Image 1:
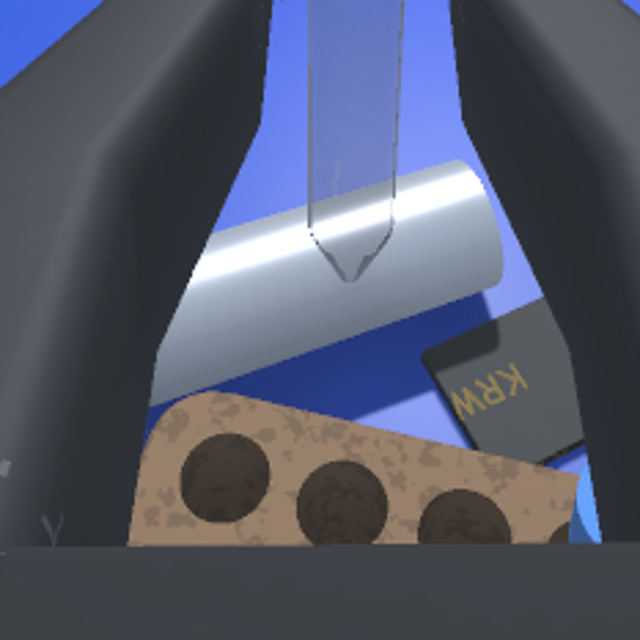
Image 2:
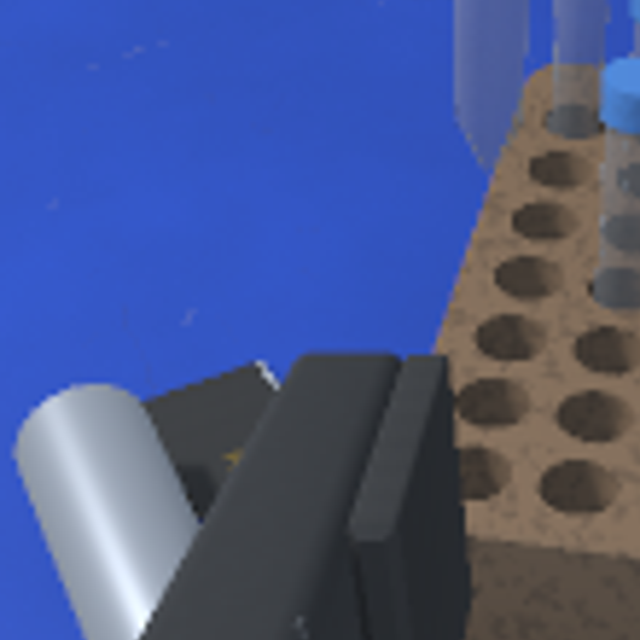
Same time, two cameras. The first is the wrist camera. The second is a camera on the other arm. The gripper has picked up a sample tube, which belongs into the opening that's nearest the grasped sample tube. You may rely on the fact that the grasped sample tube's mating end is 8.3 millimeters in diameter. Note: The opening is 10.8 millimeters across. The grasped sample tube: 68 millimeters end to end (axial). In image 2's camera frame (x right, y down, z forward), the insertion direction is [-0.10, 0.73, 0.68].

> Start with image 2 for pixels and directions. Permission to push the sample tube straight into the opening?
Yes. It's lined up and straight, so slide it straight in.
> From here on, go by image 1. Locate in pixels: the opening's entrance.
[342, 506]
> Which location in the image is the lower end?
[349, 274]
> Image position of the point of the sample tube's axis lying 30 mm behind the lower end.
[354, 43]
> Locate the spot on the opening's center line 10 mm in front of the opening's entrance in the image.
[343, 455]
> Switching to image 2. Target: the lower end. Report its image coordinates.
[489, 167]
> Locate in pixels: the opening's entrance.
[492, 402]
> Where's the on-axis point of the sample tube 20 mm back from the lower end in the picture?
[491, 31]
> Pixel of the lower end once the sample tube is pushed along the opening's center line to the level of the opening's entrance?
[486, 401]
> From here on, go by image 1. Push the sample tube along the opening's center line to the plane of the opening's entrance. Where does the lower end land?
[345, 499]
